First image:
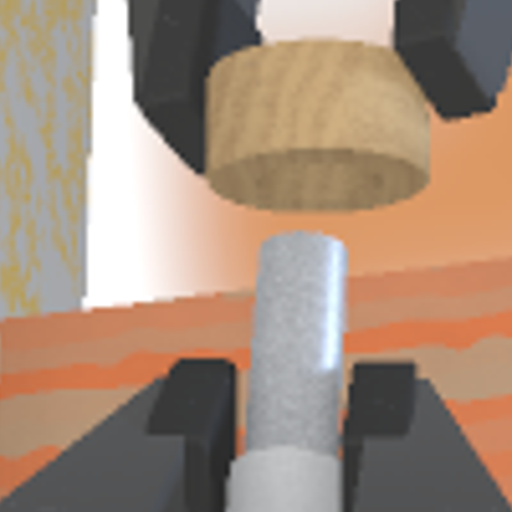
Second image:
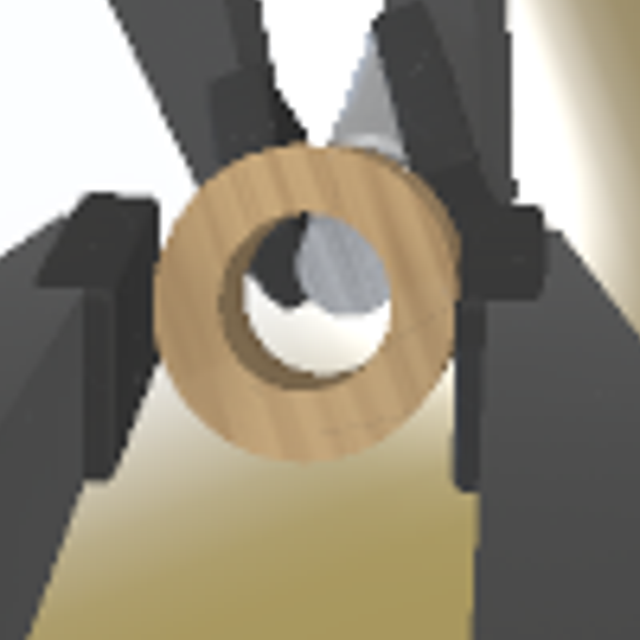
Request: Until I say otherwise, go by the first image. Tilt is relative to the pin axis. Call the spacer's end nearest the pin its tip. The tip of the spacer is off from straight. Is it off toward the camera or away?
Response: away
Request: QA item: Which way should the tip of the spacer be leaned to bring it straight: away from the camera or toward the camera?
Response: The tip should be leaned 13° toward the camera.
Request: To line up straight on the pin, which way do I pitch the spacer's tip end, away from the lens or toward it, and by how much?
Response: Toward the lens, 13°
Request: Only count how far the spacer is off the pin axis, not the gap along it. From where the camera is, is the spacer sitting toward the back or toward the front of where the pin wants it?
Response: front
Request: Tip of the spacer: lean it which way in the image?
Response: Left
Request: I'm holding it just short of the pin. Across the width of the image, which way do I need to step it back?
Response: To the left.
